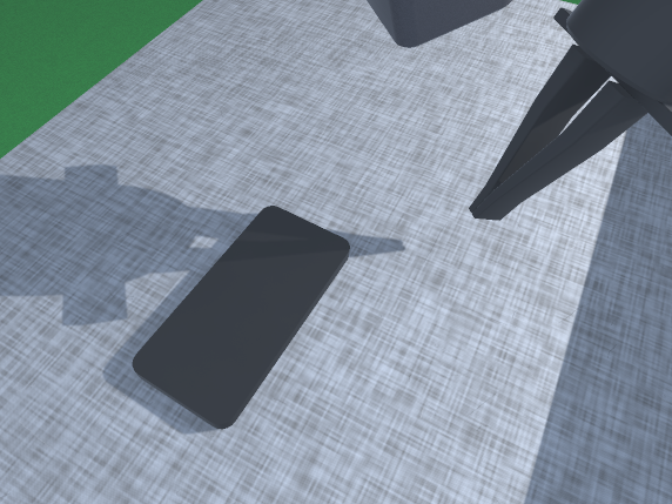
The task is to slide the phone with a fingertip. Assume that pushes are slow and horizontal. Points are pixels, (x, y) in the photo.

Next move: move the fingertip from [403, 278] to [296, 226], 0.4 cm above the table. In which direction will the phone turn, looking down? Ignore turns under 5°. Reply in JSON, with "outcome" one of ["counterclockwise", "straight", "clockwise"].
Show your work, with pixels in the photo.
In the photo, it goes mostly left.
The center of mass is at [250, 303].
The push's line passes above the center of mass.
Pushing left, above the center of mass, turns it counterclockwise.
Answer: {"outcome": "counterclockwise"}
